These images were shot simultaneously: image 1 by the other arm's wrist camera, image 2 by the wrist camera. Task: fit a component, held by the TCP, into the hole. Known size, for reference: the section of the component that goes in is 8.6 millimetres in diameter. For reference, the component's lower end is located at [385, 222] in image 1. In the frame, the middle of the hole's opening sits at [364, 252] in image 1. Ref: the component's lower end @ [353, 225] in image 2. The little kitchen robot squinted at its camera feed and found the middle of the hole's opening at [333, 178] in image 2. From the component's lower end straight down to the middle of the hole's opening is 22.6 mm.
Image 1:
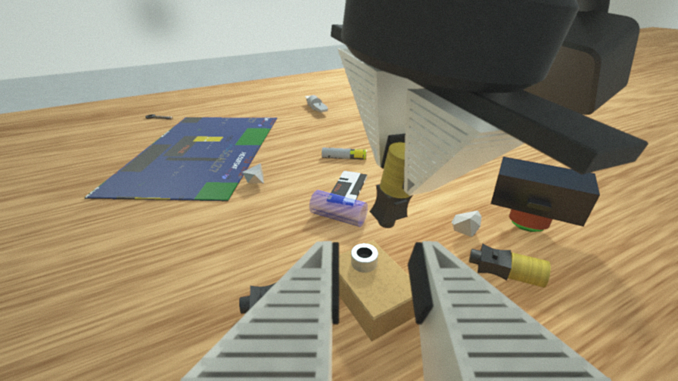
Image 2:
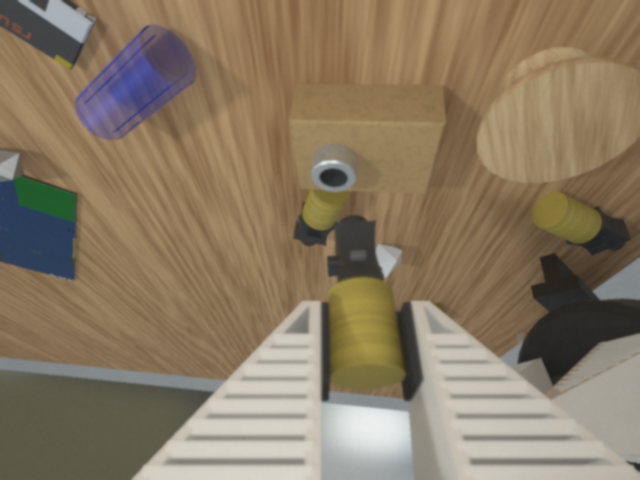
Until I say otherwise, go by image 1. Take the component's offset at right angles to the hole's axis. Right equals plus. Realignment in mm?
-10.2 mm
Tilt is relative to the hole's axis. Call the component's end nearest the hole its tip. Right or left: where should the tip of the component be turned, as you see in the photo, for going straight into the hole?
right
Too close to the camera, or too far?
Too close.
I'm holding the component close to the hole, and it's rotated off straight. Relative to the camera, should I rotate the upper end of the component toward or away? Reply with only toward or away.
away
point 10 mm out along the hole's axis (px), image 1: [365, 238]
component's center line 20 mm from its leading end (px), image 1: [395, 190]
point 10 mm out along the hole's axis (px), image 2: [330, 203]
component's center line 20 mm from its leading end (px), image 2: [359, 289]
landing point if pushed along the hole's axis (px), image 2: [357, 162]
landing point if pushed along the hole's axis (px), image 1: [383, 255]
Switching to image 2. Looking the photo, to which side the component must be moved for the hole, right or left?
Left
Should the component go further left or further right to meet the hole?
left
